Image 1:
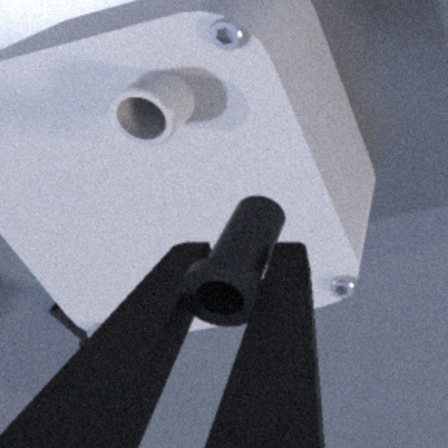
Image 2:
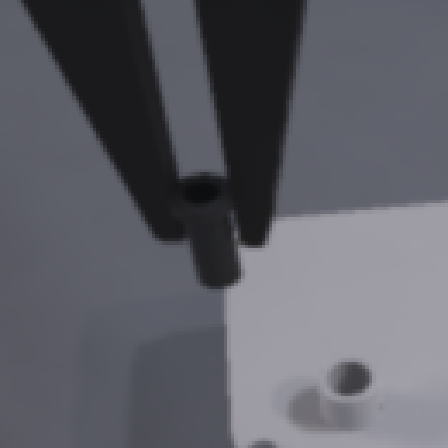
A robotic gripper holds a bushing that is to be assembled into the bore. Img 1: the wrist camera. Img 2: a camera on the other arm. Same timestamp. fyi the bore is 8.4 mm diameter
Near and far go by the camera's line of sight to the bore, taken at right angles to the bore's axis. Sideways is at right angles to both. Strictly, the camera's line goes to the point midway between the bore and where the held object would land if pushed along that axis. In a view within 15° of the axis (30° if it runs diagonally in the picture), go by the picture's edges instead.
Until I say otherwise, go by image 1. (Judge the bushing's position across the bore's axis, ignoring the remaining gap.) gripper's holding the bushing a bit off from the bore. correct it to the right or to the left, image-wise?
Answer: to the left
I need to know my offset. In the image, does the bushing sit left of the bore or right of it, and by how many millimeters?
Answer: Right of it, 24.5 mm
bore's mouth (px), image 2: (348, 378)
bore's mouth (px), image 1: (141, 118)
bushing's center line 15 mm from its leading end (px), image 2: (203, 204)
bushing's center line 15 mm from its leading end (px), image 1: (226, 285)
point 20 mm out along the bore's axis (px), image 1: (70, 183)
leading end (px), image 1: (260, 215)
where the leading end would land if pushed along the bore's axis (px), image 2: (234, 330)
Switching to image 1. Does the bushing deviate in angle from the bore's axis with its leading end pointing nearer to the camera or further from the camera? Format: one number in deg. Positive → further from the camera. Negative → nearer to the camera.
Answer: -1
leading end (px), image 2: (219, 274)
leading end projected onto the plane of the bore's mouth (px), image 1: (283, 168)
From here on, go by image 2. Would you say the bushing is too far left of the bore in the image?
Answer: Yes
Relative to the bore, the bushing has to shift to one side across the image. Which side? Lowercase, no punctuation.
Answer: right
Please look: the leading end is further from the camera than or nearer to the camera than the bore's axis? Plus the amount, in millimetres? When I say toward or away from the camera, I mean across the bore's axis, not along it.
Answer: further, 16.7 mm
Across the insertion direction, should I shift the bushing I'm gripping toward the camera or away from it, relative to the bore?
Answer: I should shift it toward the camera.
